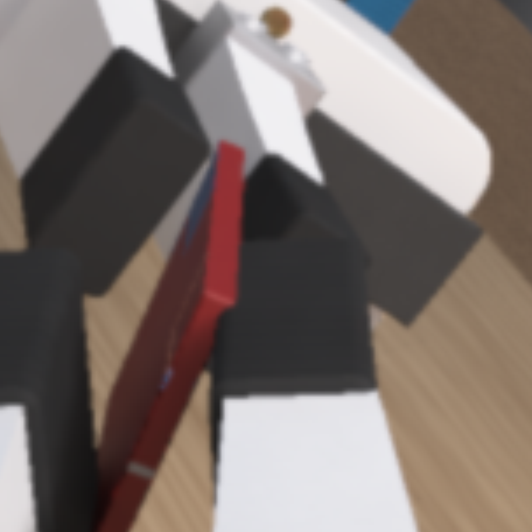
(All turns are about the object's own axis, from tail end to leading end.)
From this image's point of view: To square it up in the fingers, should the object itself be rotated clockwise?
no
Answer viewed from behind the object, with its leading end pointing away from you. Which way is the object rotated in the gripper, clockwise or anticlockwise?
clockwise
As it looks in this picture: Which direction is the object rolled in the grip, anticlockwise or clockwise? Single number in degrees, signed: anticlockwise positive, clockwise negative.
-26
